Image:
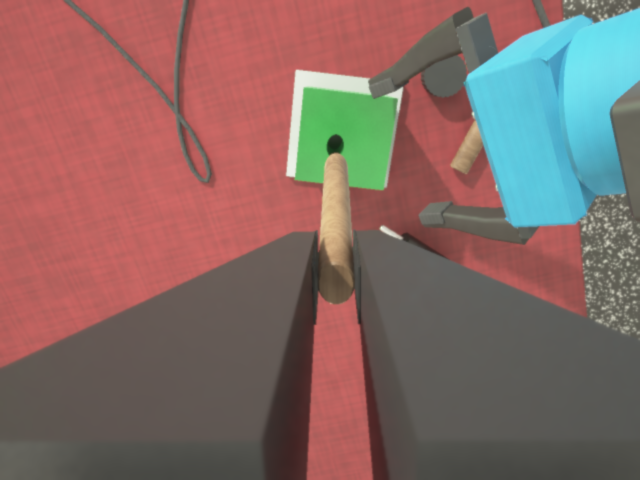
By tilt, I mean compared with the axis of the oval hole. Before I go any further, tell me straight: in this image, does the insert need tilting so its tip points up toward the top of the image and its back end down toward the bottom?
No
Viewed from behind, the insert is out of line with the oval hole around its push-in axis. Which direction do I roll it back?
Clockwise
